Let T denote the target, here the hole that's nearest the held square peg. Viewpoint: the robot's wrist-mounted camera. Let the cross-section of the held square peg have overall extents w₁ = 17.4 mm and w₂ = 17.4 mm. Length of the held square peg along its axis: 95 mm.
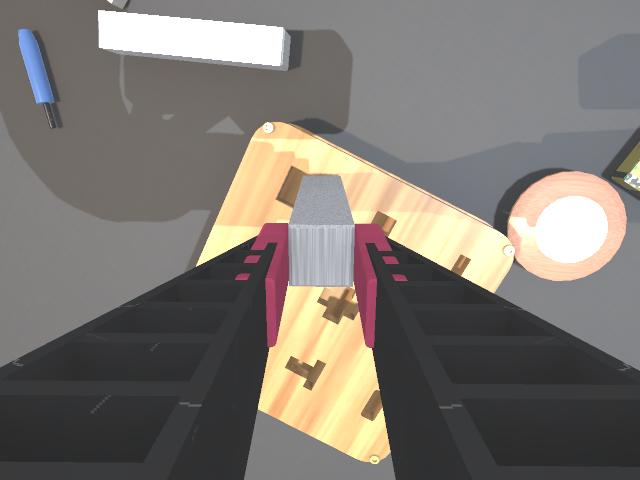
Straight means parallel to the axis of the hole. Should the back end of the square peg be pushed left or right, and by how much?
Left, 6°
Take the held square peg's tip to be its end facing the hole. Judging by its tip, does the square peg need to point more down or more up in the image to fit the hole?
down
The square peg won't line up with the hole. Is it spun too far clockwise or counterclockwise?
It's spun 26° too far counterclockwise.
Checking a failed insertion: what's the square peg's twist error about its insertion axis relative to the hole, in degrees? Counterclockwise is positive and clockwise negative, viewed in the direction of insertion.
26°
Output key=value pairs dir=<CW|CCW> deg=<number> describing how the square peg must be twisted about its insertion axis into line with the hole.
dir=CW deg=26
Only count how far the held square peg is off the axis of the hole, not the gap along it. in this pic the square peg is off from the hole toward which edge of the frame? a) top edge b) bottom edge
b
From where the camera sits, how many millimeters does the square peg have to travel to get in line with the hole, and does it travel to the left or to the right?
10.6 mm, to the left
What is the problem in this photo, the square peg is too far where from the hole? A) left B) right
B
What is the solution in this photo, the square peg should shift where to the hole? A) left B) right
A
